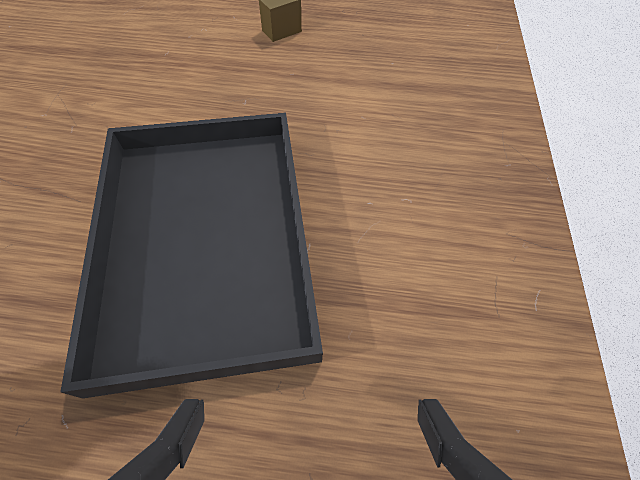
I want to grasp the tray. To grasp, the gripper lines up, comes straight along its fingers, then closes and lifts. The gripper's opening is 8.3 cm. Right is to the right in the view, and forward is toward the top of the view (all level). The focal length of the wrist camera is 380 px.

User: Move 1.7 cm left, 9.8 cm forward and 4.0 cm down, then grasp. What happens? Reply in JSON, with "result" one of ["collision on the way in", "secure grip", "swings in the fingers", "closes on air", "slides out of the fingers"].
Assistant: {"result": "secure grip"}

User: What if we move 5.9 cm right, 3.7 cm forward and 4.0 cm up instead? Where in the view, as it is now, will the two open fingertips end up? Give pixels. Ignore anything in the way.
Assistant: [364, 280] and [600, 281]

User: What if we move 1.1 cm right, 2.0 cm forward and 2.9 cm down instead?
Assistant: [249, 370] and [421, 370]

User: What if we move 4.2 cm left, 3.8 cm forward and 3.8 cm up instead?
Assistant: [73, 276] and [311, 277]

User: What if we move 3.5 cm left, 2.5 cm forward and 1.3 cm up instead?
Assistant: [116, 334] and [329, 334]

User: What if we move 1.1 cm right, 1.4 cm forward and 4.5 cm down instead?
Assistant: [251, 390] and [414, 390]

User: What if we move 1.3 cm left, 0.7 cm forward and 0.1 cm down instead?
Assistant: [173, 389] and [381, 389]

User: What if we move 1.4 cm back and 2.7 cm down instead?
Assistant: [214, 452] and [406, 451]

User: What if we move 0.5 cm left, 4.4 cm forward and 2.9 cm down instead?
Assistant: [220, 322] and [382, 323]
